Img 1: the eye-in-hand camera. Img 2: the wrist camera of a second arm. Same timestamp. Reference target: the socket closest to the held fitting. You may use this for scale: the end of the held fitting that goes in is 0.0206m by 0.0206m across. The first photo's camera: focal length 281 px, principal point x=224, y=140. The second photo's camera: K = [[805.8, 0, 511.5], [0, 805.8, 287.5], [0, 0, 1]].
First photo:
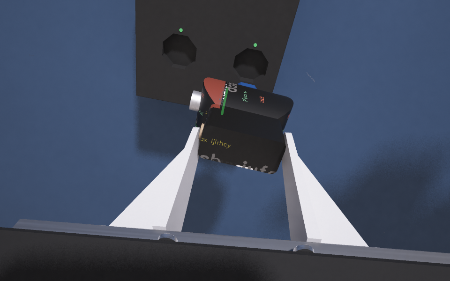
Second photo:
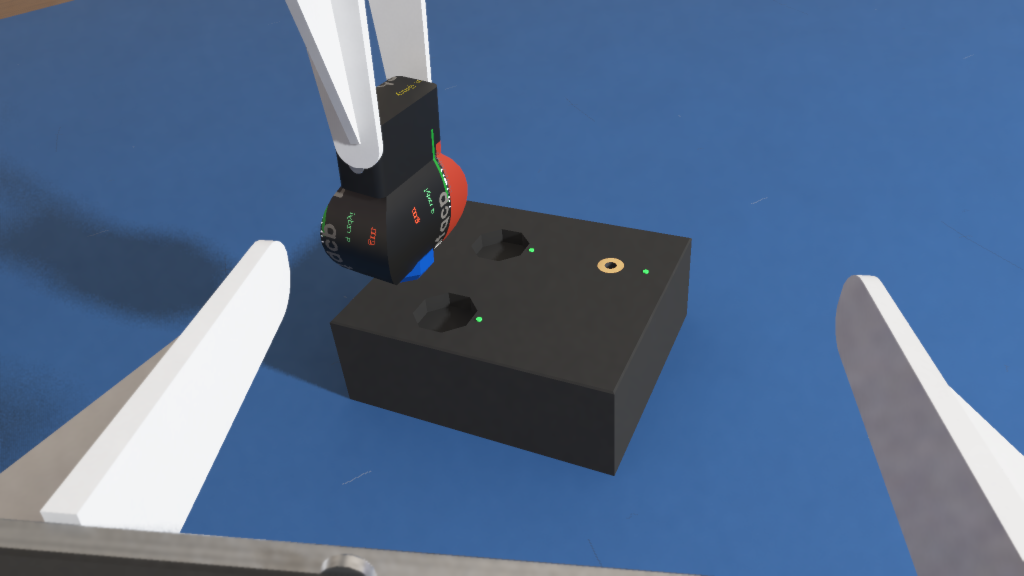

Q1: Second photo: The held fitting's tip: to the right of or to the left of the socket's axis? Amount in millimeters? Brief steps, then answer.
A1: Leading end at x=403, y=268, socket at x=445, y=311
Gap along the axis ≈ 14.9 mm
Pushed straight in, it lands at x=409, y=302
Its miss has a component of 33.1 px to the left
Scale that way ≈ 2.79 px/mm
Offset = 33.1 / 2.79 = 11.9 mm
Answer: left, 11.9 mm
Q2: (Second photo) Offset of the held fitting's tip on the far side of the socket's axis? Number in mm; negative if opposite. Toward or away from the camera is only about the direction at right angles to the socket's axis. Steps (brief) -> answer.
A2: The second photo: leading end at x=403, y=268, socket at x=445, y=311
The first photo: leading end at x=243, y=97, socket at x=250, y=66
Let g be the gap along the axis, d the offset away from the second photo's camera, and s the offset to the right in the second photo
s ≈ -11.9 mm
In the second photo it looks 17.4 mm out along the axis: 0.8 g + 0.6 d + 0.02 s = 17.4
In the first photo it looks -3.9 mm across the axis (right is positive): -0.91 d - 0.4 s = -3.9
Solving: g = 14.9 mm, d = 9.5 mm
Answer: 9.5
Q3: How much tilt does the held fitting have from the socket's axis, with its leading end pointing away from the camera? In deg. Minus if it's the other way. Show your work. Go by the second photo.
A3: If it were straight, the held fitting would be seen about 57° from end-on
It's seen about 54° from end-on
Its tail end leans 57 - 54 = 3° nearer to the camera, so its leading end points further from the camera
Answer: 3
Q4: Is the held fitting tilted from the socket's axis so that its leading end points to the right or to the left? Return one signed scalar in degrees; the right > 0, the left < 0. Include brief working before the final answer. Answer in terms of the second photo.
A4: Leading end at x=403, y=268
50 mm back along its center line: x=390, y=140
If it were straight, that would be at x=379, y=138
The difference has a component of 10.5 px to the right
At about 3.19 px/mm, that's 10.5 / 3.19 = 3.3 mm
Its tail end leans asin(3.3 / 50) = 4° that way, so its leading end points to the left
Answer: -4
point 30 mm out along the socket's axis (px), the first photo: x=249, y=84
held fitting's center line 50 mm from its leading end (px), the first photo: x=241, y=135
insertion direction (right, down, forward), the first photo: [0.08, -0.56, 0.82]
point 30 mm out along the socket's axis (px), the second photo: x=433, y=241
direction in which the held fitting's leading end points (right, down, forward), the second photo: [0.00, 0.79, 0.61]
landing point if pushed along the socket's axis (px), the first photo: x=244, y=87
